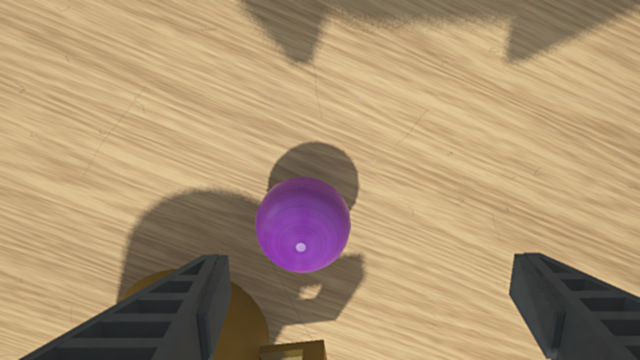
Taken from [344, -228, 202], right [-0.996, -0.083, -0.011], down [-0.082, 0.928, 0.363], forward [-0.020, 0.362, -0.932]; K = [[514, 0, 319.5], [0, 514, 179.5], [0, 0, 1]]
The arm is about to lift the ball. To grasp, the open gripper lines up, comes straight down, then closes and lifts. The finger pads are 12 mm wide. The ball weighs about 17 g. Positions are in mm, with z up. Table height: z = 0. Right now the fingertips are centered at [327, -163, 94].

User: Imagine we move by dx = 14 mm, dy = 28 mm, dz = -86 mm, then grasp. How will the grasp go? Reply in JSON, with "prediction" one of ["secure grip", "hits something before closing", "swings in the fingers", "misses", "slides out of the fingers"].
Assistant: {"prediction": "secure grip"}

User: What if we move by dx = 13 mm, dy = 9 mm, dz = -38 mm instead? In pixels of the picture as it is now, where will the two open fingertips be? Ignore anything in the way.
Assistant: [209, 231] and [423, 230]

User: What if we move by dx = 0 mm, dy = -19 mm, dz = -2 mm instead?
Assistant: [233, 200] and [524, 197]

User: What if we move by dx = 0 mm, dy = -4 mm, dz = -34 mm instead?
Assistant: [250, 202] and [475, 200]

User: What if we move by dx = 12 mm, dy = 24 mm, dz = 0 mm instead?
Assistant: [181, 349] and [444, 349]
